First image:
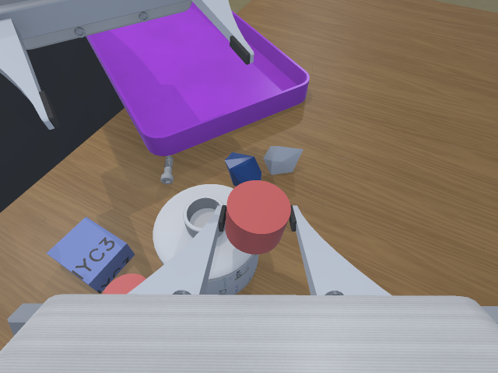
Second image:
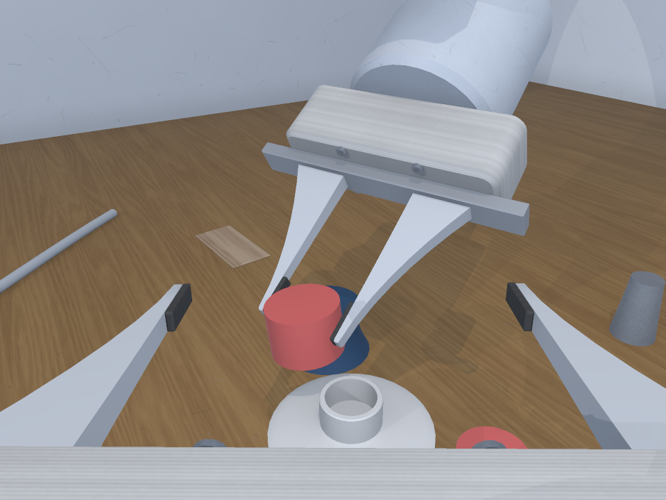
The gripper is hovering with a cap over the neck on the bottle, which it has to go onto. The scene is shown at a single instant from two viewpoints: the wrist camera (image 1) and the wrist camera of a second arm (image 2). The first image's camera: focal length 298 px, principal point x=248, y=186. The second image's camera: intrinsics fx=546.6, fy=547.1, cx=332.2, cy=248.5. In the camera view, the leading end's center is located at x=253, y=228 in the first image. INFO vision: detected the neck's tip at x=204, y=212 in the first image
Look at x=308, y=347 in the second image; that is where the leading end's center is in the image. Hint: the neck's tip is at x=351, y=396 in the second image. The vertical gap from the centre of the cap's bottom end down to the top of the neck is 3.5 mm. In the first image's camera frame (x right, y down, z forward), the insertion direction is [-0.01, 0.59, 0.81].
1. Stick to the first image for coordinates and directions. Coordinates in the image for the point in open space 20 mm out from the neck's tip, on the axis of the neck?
x=199, y=189
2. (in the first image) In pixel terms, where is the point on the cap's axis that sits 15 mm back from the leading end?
x=257, y=211
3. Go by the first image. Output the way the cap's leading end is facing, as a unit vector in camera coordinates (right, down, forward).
[-0.10, 0.61, 0.79]
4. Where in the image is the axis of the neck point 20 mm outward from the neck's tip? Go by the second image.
x=350, y=349
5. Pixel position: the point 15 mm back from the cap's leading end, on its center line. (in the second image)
x=303, y=313
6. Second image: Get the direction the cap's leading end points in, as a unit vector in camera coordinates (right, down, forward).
[0.11, 0.89, 0.43]
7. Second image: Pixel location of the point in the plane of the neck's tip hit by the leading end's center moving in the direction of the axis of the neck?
x=308, y=355
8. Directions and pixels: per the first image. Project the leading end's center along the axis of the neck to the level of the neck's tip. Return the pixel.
x=253, y=231
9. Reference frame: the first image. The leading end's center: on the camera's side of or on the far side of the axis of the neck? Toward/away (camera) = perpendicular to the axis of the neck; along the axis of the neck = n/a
camera's side
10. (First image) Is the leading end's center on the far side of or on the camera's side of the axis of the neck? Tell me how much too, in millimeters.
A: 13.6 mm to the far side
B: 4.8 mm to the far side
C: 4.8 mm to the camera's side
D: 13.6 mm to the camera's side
D
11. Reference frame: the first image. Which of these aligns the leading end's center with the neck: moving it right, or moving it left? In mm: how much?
left, 23.7 mm
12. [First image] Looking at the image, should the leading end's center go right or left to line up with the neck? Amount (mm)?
left, 23.7 mm
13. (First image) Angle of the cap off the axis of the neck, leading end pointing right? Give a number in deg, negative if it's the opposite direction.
-5
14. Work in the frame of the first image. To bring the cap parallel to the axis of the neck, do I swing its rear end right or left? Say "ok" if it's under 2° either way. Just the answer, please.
left
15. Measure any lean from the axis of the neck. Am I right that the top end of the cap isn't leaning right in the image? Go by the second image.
Yes
